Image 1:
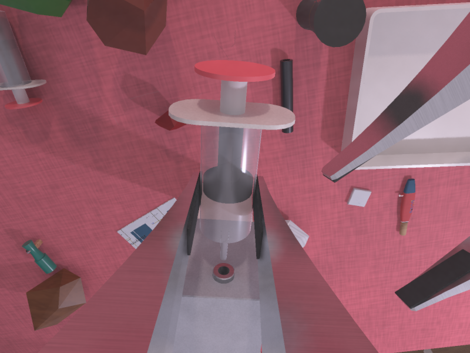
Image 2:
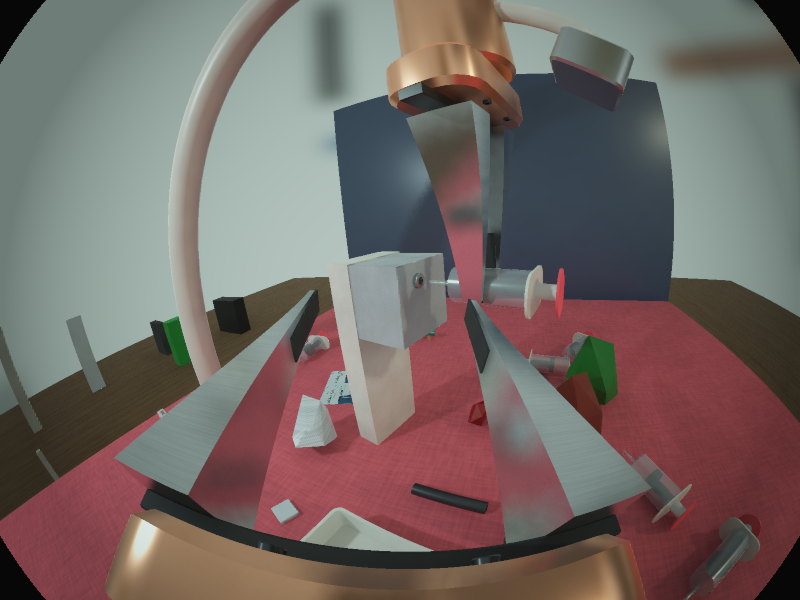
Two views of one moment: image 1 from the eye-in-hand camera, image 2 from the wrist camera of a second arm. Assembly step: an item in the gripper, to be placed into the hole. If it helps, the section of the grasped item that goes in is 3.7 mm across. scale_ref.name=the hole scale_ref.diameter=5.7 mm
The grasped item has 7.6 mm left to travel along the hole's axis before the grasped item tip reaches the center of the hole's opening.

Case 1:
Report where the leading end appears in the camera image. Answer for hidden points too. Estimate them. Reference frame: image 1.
(223,258)
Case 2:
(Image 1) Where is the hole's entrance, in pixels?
(223,270)
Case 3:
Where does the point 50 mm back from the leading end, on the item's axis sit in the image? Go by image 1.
(229,164)
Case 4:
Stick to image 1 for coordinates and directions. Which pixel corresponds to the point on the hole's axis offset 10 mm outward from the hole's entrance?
(224,255)
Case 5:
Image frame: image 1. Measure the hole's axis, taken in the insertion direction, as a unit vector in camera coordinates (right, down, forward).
[-0.07, 0.86, 0.50]
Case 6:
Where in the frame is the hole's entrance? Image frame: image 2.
(420,280)
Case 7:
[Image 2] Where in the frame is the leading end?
(430,282)
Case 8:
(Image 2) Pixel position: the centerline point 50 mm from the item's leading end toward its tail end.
(501,287)
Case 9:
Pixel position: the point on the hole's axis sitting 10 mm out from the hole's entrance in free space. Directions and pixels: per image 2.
(432,281)
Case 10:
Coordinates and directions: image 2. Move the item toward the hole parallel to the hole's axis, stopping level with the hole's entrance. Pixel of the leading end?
(421,281)
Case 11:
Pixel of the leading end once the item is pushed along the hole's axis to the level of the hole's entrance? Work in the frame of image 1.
(222,269)
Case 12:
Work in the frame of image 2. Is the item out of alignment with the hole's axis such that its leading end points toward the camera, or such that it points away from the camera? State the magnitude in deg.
0 degrees
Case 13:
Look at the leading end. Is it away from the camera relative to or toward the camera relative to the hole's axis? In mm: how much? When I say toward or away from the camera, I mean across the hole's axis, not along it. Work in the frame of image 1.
away, 0.6 mm
